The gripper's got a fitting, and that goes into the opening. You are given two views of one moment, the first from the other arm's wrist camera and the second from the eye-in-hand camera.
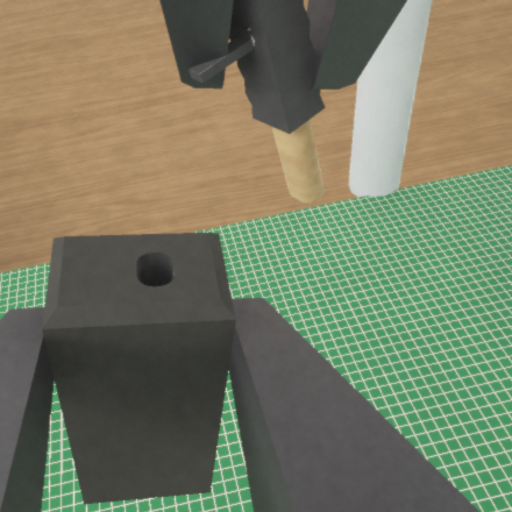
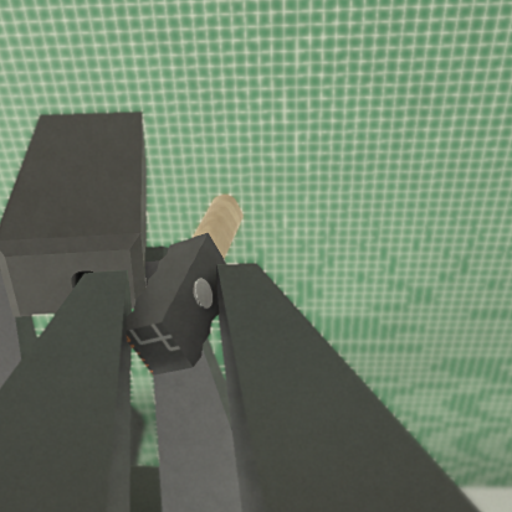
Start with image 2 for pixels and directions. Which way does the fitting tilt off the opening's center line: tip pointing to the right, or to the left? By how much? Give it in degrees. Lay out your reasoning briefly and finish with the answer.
Tip at (228, 208)
30 mm back along its center line: (176, 310)
If it were straight, that would be at (250, 315)
The difference has a component of 72.4 px to the left
At about 6.59 px/mm, that's 72.4 / 6.59 = 11.0 mm
Its tail end leans asin(11.0 / 30) = 22° that way, so its tip points to the right
Answer: Right, 22 degrees
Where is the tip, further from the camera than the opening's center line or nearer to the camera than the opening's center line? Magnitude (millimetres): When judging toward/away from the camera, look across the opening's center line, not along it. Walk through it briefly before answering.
Image 2: tip at (228, 208), opening at (86, 285)
Image 1: tip at (306, 192), opening at (155, 269)
Let g be the gap along the axis, d the offset away from image 2's camera, and s the offset to the right in image 2
s ≈ 28.2 mm
In image 2 it looks -17.4 mm out along the axis: 0.65 g + 0.75 d - 0.13 s = -17.4
In image 1 it looks 14.1 mm out along the axis: 0.72 g - 0.7 d = 14.1
Solving: g = 1.0 mm, d = -19.1 mm
Answer: Nearer, 19.1 mm
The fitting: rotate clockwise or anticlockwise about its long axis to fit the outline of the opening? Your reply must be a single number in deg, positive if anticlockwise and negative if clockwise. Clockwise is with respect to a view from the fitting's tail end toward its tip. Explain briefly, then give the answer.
Across its tip, its midline runs from (219, 194) to (236, 223)
Matched to the opening, that would run from (228, 193) to (228, 223)
So it's rolled about 29° anticlockwise
Answer: -29
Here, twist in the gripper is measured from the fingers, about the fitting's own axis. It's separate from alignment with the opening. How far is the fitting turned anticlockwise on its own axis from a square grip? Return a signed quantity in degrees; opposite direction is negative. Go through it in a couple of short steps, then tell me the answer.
Across its tip, its midline runs from (219, 194) to (236, 223)
Square in the fingers, that would run from (228, 193) to (228, 223)
So it's rolled about 29° anticlockwise
Answer: 29
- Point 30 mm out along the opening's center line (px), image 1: (153, 88)
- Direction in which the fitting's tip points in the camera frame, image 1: [0.30, 0.65, 0.70]
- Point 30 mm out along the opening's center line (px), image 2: (71, 402)
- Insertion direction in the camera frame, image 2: [-0.13, -0.57, 0.81]
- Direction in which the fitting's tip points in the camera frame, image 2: [0.25, -0.55, 0.80]
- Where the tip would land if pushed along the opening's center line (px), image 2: (227, 205)
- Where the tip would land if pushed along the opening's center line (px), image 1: (305, 197)
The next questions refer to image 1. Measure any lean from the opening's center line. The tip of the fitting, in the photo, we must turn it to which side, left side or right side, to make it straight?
left
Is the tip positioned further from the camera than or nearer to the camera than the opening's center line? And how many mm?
Further, 24.1 mm
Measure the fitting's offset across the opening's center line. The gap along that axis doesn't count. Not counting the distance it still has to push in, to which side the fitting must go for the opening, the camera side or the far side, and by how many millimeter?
To the camera side, 24.1 mm.
